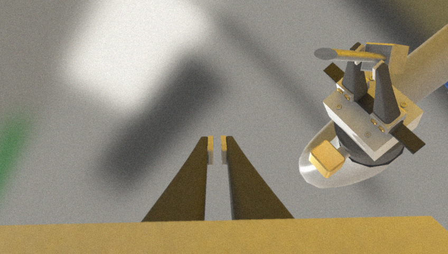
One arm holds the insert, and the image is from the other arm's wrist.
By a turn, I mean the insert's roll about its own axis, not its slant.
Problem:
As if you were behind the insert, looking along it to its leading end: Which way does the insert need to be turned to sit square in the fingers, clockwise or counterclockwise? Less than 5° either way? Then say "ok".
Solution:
counterclockwise
